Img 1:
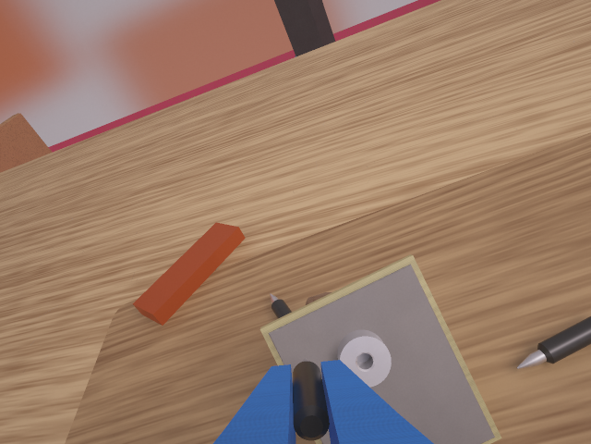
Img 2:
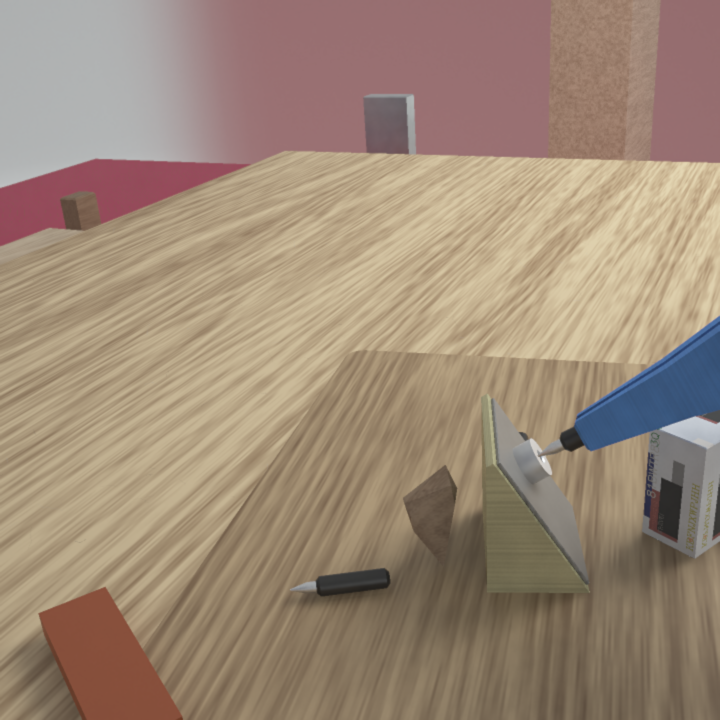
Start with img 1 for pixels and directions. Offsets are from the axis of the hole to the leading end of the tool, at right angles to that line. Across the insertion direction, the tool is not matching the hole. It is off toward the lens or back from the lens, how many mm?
Toward the lens, 8.5 mm.

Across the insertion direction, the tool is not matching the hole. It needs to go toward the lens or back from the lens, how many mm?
Back from the lens, 8.5 mm.

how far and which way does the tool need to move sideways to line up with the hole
23.5 mm right

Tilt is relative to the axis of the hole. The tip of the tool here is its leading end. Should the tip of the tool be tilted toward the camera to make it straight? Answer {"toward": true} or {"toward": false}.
{"toward": false}
